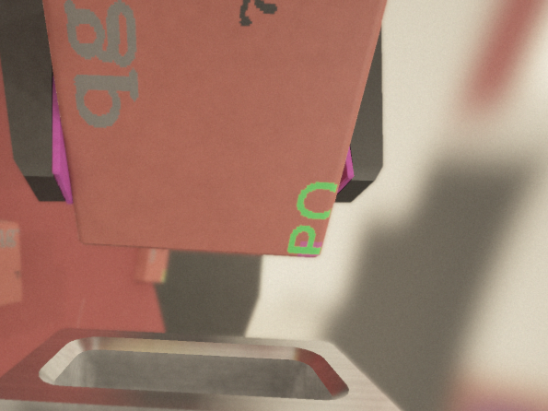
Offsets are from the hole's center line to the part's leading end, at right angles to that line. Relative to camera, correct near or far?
Near
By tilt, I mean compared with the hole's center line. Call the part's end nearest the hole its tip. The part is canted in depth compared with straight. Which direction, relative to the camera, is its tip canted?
Away from the camera
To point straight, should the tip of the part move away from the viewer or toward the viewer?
toward
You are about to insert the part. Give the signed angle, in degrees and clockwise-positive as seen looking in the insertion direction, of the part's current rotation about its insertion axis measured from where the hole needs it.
+2°
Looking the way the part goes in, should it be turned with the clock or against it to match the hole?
Against it
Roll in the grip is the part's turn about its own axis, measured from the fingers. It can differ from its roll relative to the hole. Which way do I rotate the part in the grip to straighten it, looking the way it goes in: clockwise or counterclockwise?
counterclockwise
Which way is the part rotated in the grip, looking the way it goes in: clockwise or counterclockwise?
clockwise
